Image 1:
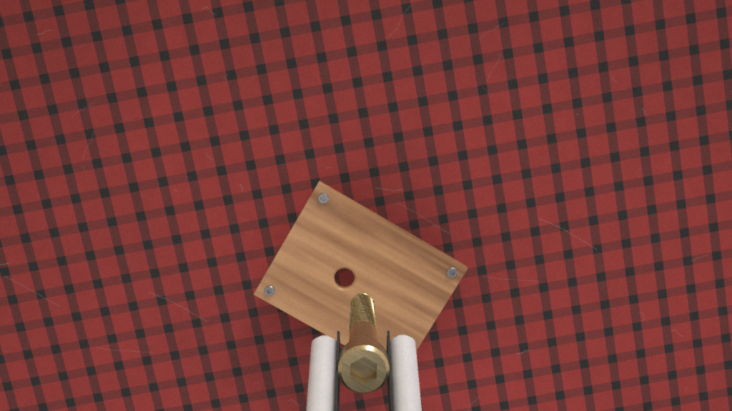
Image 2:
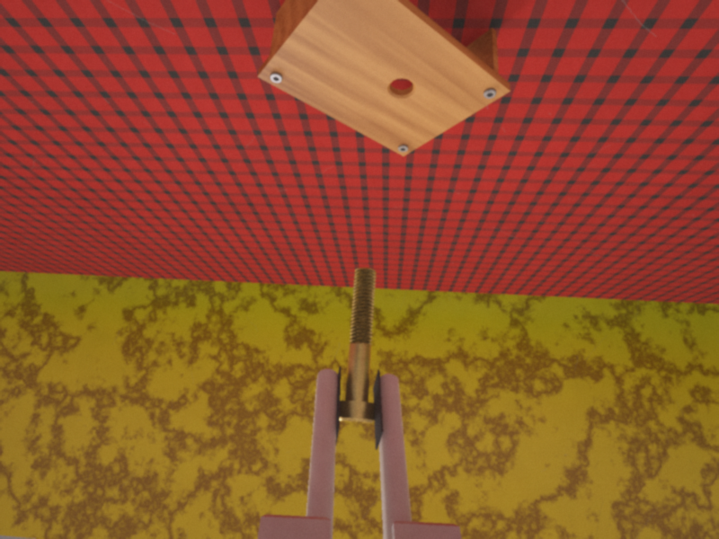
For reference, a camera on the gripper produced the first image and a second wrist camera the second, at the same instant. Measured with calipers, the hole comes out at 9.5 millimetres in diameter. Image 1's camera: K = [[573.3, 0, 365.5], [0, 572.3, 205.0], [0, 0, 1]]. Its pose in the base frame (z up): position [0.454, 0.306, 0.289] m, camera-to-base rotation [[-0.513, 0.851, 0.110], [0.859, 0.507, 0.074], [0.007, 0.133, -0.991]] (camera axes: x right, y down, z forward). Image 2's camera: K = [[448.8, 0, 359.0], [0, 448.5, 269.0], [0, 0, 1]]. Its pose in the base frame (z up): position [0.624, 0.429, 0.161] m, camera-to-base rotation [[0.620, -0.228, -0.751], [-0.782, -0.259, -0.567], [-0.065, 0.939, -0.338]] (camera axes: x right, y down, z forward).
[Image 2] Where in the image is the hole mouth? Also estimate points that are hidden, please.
[401, 88]

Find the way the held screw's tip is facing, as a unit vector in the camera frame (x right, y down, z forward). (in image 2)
[0.07, -0.94, 0.34]

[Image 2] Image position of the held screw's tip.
[365, 270]

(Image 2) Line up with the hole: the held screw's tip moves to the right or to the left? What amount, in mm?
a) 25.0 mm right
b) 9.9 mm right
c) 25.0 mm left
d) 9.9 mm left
b

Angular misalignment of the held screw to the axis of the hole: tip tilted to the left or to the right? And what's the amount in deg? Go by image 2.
right, 0.2 degrees

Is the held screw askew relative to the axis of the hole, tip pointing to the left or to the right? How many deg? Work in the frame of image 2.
right, 0.2 degrees

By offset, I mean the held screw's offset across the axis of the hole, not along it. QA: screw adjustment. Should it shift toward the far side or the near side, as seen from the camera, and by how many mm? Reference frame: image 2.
Near side, 9.8 mm

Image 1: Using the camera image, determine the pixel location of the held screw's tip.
[362, 304]

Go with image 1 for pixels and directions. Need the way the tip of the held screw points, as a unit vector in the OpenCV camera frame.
[-0.01, -0.14, 0.99]

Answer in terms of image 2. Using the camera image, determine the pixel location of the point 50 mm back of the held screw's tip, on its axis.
[355, 415]

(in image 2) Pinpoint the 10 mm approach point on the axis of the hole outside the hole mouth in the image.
[400, 109]

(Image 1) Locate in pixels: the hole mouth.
[344, 278]

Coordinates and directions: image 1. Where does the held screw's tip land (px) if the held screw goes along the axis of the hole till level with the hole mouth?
[362, 255]

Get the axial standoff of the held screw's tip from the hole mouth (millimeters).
73.9 mm

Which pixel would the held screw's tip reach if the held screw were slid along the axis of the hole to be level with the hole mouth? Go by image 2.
[376, 104]

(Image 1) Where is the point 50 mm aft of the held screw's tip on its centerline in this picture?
[363, 367]

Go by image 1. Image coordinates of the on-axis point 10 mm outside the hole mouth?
[343, 284]
